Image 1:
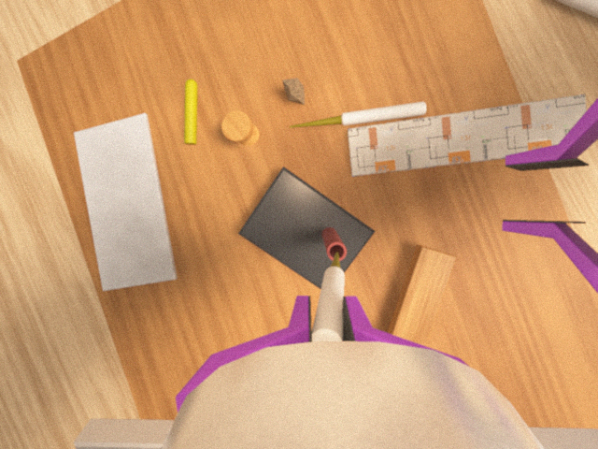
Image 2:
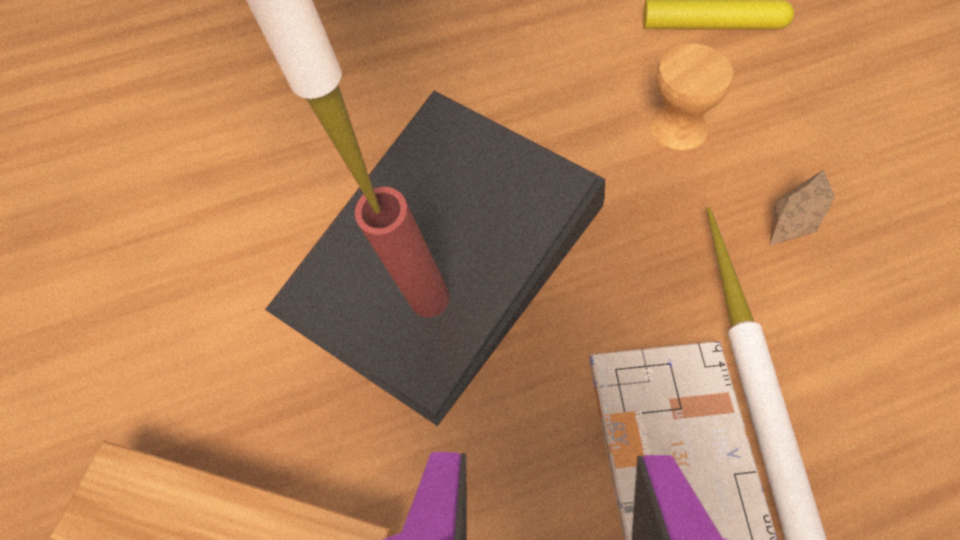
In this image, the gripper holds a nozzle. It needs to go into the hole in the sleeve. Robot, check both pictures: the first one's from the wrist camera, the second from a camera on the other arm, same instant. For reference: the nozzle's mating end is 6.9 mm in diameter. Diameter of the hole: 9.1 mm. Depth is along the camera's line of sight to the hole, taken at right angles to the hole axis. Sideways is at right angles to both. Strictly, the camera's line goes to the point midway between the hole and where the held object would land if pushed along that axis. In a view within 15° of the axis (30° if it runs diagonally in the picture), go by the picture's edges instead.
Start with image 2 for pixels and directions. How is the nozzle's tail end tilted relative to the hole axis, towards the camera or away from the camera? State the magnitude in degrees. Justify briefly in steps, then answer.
Tip at (377, 210)
50 mm back along its center line: (304, 52)
If it were straight, that would be at (305, 82)
The difference has a component of 28.9 px away from the camera
At about 4.67 px/mm, that's 28.9 / 4.67 = 6.2 mm
Its tail end leans asin(6.2 / 50) = 7° that way, so its tip points towards the camera
Answer: away, 7 deg

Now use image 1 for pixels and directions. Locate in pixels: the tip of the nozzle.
(337, 253)

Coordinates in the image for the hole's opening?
(336, 251)

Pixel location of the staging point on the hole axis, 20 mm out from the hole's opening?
(340, 260)

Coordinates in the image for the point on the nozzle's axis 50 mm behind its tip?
(333, 280)

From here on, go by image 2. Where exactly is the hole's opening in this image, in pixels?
(380, 210)

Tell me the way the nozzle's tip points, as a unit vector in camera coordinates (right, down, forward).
[0.14, 0.48, 0.86]

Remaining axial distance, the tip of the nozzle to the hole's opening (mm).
0.2 mm

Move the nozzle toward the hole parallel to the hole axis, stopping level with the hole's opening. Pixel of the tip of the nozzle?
(377, 211)

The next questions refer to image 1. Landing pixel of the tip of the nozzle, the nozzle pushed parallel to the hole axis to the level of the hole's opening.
(337, 253)

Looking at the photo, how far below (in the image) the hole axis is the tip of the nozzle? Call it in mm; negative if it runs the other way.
+0.7
